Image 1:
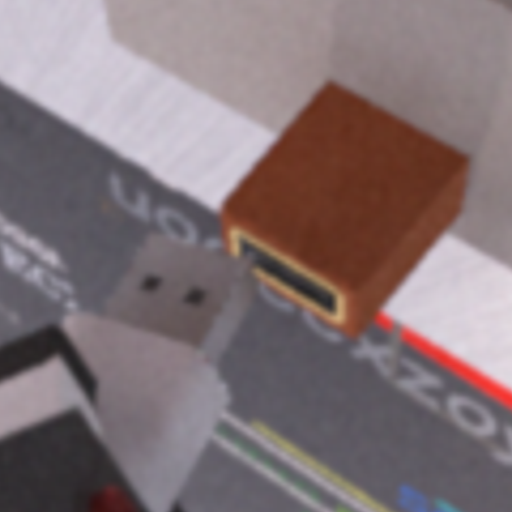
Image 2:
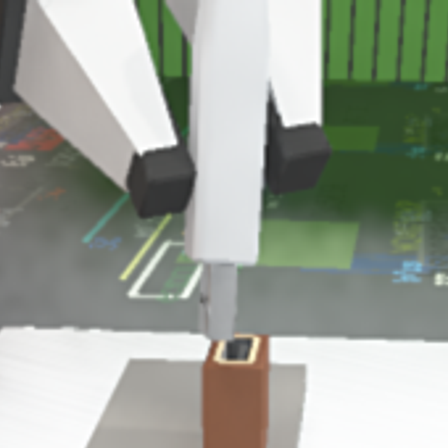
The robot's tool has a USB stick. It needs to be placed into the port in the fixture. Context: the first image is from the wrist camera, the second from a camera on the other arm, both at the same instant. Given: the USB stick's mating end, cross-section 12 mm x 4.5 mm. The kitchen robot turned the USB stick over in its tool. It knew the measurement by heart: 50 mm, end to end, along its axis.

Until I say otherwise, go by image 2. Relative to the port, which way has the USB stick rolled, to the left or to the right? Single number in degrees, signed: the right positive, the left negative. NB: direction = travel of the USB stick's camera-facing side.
+12.7
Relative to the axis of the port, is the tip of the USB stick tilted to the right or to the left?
left
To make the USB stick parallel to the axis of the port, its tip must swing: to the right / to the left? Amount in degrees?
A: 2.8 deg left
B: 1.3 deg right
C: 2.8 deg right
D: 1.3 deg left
C
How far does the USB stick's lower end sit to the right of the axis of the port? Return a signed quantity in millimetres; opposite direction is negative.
-3.6
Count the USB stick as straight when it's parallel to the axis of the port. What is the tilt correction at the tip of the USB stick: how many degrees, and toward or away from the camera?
10.1° away from the camera
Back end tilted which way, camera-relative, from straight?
Away from the camera.
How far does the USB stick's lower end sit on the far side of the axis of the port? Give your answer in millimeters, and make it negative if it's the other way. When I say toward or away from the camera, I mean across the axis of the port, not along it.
-6.6
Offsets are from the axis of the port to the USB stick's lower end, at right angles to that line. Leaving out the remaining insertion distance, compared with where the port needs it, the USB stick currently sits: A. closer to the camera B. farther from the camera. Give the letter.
A
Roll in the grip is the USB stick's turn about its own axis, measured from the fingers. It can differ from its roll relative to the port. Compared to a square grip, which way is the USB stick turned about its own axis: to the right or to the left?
left
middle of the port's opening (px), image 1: [287, 275]
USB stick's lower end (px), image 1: [205, 257]
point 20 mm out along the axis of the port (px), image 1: [165, 419]
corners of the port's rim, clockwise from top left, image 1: [237, 232], [336, 293], [336, 318], [239, 258]
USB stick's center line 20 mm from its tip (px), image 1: [112, 421]
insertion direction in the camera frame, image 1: [0.62, -0.75, 0.23]
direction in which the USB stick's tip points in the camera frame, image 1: [0.47, -0.84, 0.25]
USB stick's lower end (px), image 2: [215, 335]
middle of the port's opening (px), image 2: [237, 349]
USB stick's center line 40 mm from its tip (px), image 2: [229, 69]
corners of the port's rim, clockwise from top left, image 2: [226, 337], [254, 338], [248, 361], [218, 360]
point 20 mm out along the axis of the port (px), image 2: [238, 228]
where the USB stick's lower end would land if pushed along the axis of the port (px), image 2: [215, 361]
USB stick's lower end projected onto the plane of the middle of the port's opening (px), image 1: [231, 227]
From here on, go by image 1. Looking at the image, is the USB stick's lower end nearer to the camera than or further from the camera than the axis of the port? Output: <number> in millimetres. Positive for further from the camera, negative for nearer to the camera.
-0.1
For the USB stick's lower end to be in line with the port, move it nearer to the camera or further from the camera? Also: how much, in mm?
further, 0.1 mm
